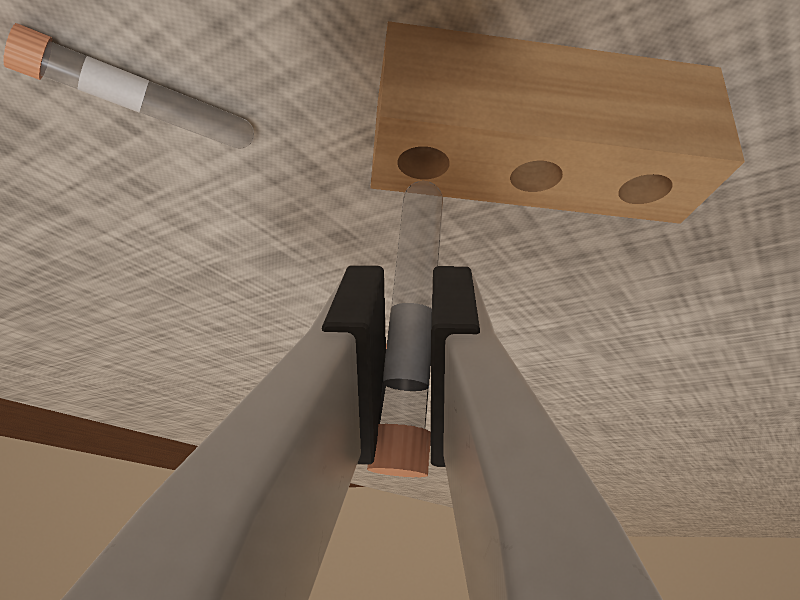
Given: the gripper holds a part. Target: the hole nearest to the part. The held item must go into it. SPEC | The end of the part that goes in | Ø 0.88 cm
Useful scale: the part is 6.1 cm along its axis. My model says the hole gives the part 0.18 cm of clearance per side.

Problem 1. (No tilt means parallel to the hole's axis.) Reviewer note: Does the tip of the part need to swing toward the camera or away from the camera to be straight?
The tip needs to swing 2.2° away from the camera.
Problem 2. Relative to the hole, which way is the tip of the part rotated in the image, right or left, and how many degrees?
Right, 2.8 degrees
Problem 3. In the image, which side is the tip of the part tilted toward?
Right
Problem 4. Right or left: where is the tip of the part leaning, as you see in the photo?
right
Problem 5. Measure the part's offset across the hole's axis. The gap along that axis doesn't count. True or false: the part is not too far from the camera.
True
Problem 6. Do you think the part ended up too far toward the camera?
Yes
